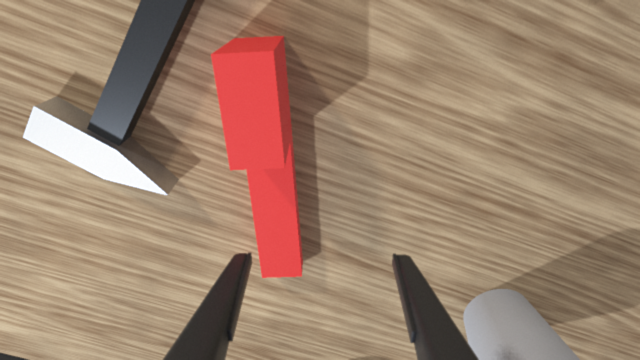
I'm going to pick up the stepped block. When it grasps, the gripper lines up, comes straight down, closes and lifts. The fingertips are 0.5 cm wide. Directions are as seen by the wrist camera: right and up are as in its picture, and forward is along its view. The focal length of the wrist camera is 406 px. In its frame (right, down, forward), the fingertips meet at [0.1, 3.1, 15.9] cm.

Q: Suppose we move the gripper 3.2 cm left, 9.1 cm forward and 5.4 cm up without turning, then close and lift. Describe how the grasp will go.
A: It's held firmly, and lifts cleanly.

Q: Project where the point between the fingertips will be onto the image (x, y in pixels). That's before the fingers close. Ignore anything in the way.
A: [270, 142]

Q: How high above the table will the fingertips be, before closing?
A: 1.8 cm
